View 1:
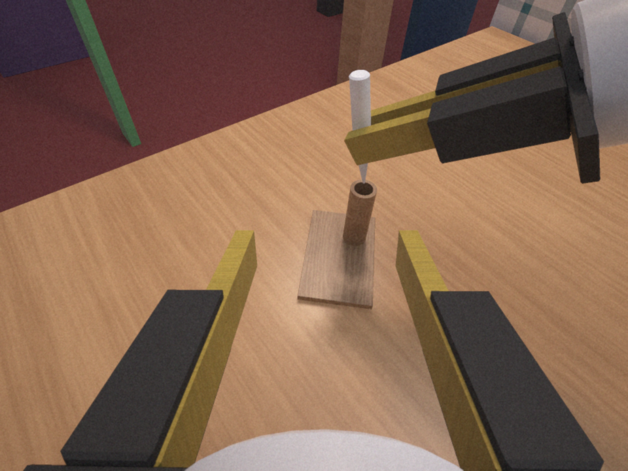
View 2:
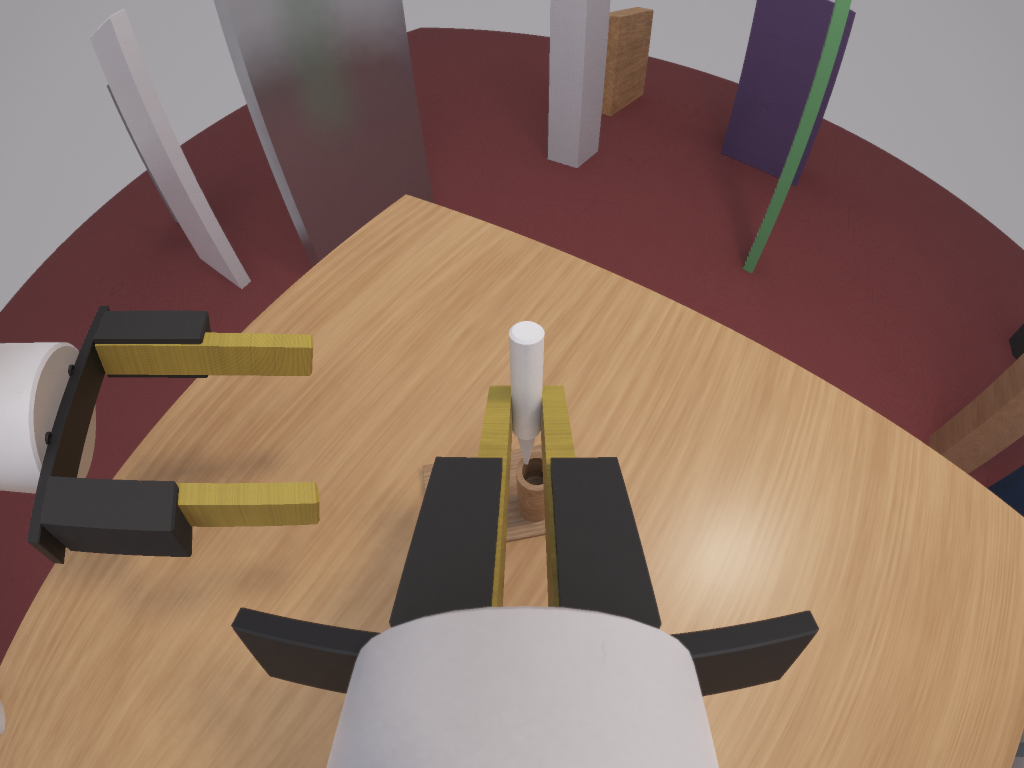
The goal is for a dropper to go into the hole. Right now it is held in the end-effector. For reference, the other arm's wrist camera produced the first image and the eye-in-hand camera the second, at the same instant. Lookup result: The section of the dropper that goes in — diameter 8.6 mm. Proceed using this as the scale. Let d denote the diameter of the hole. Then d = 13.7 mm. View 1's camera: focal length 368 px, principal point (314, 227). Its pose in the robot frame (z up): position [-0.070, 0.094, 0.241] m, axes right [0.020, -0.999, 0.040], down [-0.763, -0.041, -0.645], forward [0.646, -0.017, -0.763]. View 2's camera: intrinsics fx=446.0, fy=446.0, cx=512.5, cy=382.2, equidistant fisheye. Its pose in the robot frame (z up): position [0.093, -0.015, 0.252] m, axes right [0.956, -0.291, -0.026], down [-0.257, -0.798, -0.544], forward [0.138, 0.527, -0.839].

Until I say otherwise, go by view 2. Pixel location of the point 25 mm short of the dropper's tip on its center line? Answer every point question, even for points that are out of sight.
(526, 428)

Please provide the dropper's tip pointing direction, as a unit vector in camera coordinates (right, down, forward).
[0.02, 0.68, 0.73]

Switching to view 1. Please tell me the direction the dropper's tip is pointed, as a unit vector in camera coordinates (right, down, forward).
[0.13, 0.68, 0.72]

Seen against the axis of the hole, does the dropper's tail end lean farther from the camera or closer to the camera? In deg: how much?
1 degree farther

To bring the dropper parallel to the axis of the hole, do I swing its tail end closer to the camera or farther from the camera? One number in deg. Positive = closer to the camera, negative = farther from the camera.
1

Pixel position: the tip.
(363, 182)

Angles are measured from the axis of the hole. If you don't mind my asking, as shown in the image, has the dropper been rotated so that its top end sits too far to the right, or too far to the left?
Its top end sits 10° too far to the left.

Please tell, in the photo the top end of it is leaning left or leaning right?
left

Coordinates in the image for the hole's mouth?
(363, 188)

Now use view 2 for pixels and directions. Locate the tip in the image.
(526, 462)

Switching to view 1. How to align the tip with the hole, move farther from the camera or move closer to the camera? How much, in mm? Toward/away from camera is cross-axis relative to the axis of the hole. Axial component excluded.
5 mm farther

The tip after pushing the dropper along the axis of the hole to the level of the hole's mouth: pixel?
(361, 192)

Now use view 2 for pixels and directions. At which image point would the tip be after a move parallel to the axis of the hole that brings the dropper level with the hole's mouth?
(526, 471)

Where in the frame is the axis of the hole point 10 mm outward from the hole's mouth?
(537, 463)

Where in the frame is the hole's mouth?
(536, 471)

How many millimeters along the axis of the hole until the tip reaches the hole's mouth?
10 mm

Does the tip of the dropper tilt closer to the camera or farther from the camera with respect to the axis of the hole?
Closer

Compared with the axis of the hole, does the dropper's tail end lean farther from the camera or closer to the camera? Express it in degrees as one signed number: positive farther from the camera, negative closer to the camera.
10

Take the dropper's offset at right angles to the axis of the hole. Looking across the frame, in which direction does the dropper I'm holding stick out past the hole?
To the left.
